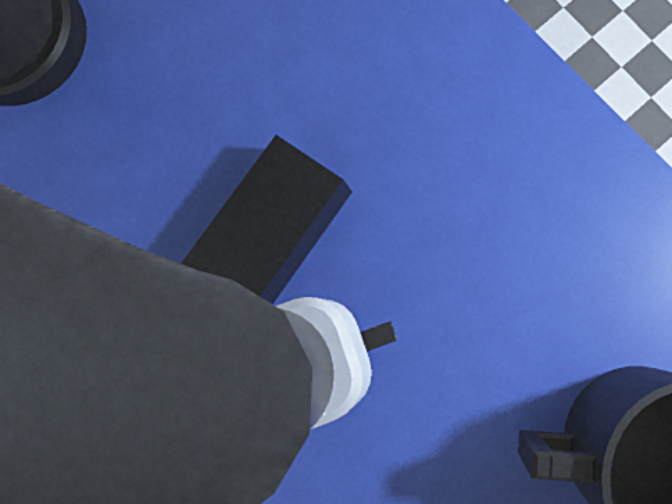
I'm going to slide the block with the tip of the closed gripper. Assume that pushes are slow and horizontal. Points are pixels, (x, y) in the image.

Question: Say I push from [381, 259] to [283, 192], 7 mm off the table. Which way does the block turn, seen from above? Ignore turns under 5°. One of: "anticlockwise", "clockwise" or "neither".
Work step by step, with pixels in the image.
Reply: In the image, it goes mostly left.
The center of mass is at [268, 229]. Projected to the push's height, it's at [273, 232].
The push's line passes above the center of mass.
Pushing left, above the center of mass, turns it counterclockwise.
Answer: anticlockwise
